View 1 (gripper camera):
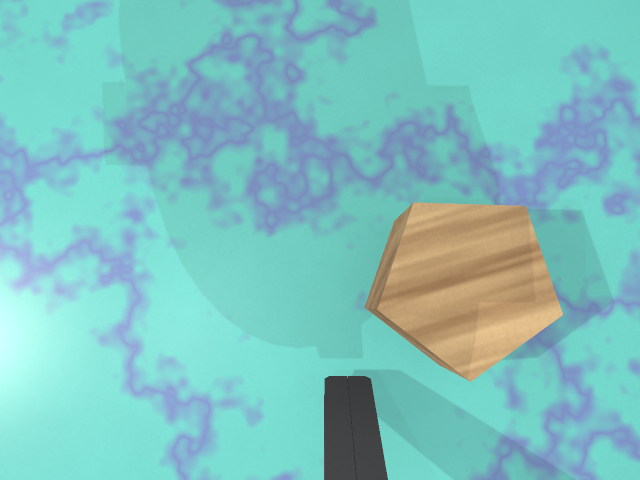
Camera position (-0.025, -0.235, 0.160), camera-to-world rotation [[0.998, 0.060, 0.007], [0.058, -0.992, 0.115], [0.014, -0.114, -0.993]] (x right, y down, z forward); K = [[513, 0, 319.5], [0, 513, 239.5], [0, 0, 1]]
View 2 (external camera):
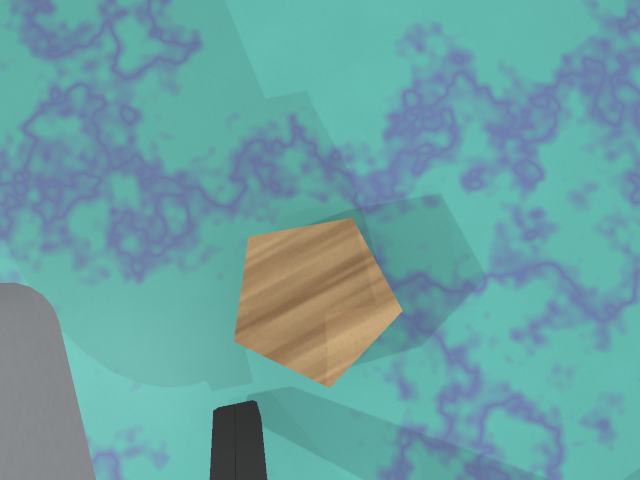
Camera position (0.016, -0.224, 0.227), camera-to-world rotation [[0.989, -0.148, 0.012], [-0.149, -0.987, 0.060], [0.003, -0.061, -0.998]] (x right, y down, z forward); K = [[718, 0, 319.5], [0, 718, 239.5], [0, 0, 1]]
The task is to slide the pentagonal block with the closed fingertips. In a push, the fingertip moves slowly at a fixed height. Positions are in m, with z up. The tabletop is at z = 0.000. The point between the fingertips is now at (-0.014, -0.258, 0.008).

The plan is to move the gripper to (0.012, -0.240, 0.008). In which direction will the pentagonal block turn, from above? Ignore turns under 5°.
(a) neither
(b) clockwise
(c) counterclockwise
c

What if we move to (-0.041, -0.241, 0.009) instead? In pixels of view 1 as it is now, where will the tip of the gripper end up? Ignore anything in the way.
(258, 318)

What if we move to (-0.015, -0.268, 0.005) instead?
(341, 416)

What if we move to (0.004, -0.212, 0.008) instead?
(414, 228)
